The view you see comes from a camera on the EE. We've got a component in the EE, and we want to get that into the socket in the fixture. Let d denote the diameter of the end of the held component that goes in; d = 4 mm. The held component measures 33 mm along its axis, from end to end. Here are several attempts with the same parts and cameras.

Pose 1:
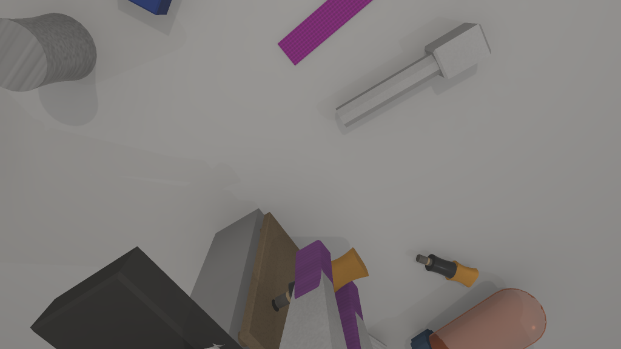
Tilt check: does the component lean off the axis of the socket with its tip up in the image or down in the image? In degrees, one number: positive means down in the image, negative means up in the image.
-0.9
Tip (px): [277, 303]
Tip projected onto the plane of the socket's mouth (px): [273, 305]

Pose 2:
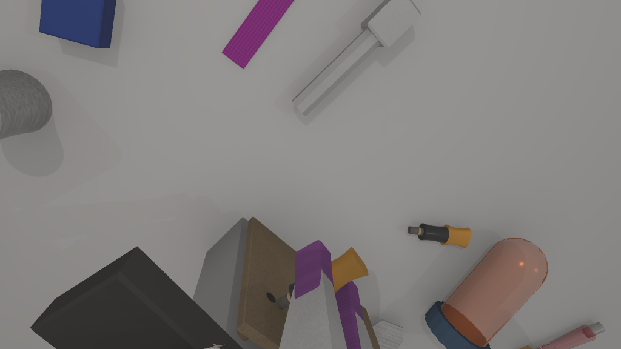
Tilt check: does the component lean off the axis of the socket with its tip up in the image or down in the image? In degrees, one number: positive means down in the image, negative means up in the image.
-12.6
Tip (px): [279, 304]
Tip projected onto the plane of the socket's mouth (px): [278, 305]

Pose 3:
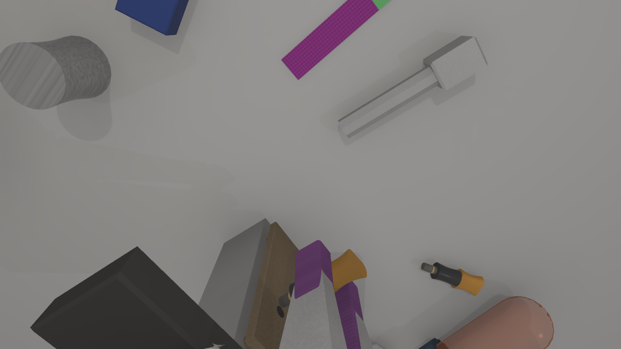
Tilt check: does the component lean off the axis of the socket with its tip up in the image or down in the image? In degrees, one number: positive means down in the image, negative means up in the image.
-0.9
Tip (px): [281, 302]
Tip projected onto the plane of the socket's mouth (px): [275, 305]

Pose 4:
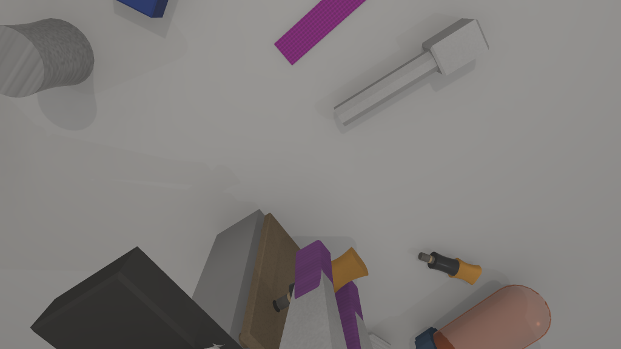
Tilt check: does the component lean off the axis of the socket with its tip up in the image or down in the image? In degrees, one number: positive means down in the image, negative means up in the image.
0.0
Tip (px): [279, 304]
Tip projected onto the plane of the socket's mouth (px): [276, 306]
